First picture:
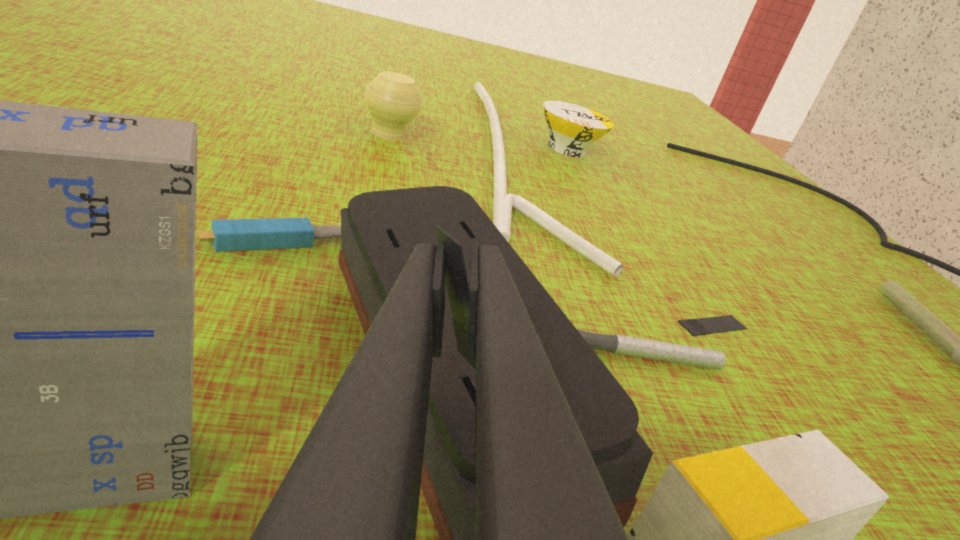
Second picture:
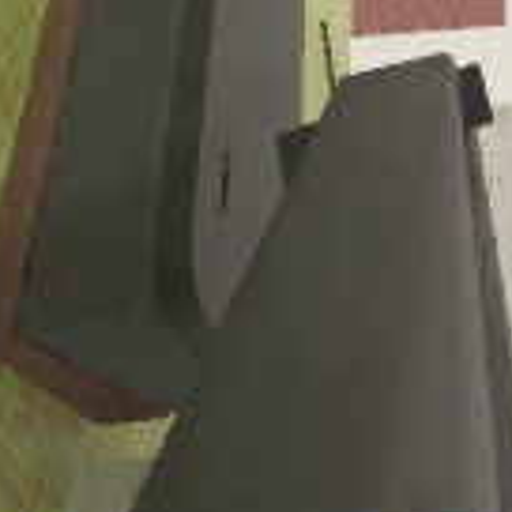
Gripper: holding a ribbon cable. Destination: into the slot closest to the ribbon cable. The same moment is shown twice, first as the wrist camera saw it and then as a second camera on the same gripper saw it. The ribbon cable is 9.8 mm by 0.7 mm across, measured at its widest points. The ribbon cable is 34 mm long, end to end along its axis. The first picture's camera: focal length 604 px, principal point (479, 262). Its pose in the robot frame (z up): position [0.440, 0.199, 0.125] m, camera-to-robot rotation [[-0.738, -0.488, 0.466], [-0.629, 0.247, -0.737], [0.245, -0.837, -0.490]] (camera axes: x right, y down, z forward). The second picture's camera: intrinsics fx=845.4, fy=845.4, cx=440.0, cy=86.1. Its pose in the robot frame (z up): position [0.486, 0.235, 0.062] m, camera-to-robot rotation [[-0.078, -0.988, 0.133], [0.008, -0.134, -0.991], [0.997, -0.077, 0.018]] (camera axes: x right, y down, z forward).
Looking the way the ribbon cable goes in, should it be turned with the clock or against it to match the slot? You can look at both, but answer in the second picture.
With it

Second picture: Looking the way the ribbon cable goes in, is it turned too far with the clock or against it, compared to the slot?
Against it

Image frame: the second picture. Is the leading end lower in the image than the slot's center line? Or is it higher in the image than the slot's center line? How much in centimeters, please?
0.1 cm higher

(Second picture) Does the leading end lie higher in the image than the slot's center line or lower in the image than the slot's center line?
Higher

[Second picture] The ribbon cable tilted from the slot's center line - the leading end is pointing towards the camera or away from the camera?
Away

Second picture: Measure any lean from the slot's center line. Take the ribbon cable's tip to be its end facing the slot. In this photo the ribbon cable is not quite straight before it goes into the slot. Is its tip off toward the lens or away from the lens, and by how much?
Away from the lens, 8°

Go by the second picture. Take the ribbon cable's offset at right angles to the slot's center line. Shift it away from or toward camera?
Away

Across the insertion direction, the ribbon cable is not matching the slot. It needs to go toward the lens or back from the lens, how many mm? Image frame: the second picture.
Back from the lens, 1 mm.

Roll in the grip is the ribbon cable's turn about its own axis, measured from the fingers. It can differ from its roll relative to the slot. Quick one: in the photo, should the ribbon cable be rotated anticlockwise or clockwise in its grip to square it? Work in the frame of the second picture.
It should be rotated clockwise in its grip.

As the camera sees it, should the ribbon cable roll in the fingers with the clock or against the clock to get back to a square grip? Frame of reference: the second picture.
with the clock

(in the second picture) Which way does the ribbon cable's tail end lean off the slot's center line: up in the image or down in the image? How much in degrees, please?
10 degrees up

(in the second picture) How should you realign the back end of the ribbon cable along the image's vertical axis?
Tilt it down
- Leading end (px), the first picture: (470, 362)
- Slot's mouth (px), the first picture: (473, 392)
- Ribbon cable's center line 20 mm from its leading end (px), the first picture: (457, 291)
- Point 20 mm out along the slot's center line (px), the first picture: (482, 326)
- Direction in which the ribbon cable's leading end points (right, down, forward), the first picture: [0.12, 0.82, 0.56]
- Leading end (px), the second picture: (281, 165)
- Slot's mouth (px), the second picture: (225, 181)
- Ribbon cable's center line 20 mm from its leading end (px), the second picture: (400, 122)
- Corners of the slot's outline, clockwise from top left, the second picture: (225, 148), (230, 153), (225, 217), (220, 211)
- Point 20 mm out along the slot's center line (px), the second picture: (351, 162)
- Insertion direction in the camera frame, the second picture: [-0.98, 0.16, 0.11]
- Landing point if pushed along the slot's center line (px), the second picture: (222, 174)
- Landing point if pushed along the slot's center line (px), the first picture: (466, 392)

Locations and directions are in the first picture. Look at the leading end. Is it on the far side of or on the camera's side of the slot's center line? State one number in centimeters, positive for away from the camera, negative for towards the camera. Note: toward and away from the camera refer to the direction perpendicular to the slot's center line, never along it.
0.0
